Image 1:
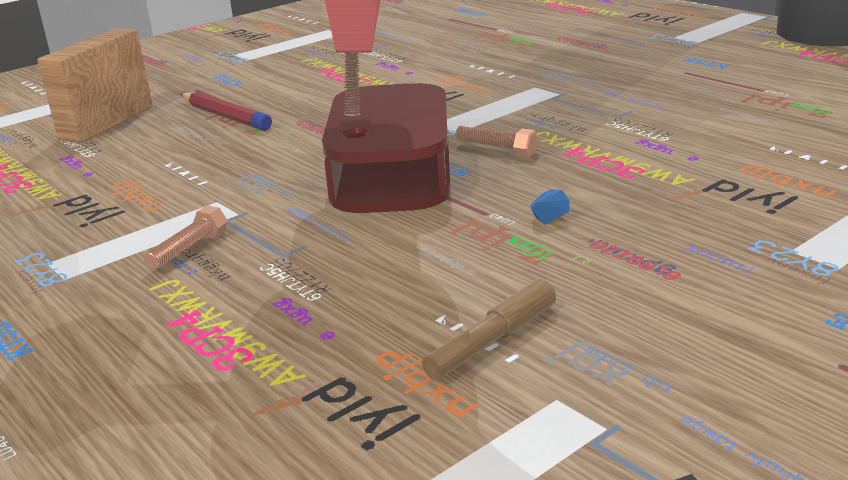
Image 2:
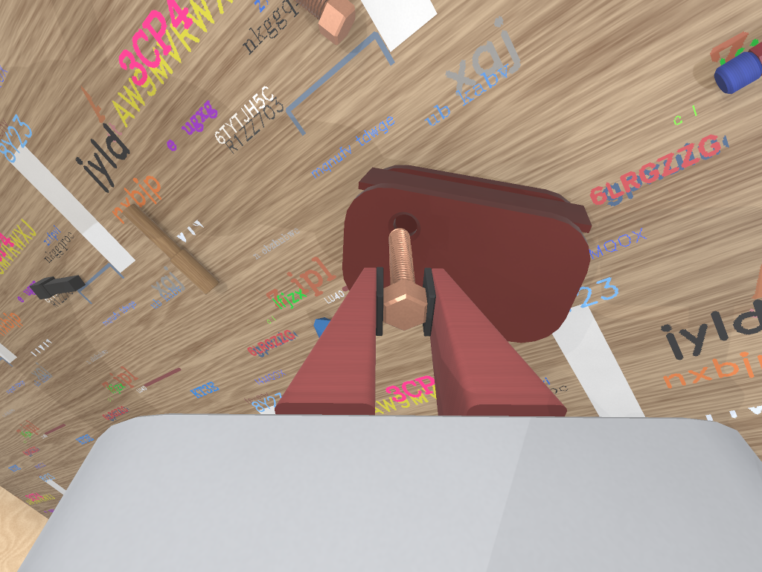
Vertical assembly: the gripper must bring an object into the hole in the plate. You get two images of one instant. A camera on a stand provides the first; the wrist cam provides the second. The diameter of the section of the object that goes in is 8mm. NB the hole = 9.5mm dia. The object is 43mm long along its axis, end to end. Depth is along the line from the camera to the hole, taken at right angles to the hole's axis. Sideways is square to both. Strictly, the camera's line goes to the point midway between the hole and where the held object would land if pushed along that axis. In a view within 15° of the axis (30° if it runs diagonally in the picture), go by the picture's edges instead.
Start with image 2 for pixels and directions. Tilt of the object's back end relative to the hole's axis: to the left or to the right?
Right
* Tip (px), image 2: (399, 236)
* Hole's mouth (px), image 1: (355, 133)
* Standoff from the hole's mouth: 8.9 mm
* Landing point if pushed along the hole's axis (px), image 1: (354, 133)
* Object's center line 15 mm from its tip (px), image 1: (352, 82)
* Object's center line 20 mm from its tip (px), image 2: (401, 268)
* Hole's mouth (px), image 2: (404, 227)
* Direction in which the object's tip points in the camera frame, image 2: [0.00, -0.62, 0.79]
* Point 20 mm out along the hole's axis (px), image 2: (392, 251)
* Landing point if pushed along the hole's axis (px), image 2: (404, 227)
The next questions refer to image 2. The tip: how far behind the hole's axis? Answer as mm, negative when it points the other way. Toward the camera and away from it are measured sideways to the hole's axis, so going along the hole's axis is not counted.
-0.3
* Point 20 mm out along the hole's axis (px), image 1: (350, 92)
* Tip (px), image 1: (352, 115)
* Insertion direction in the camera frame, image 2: [0.26, -0.53, 0.81]
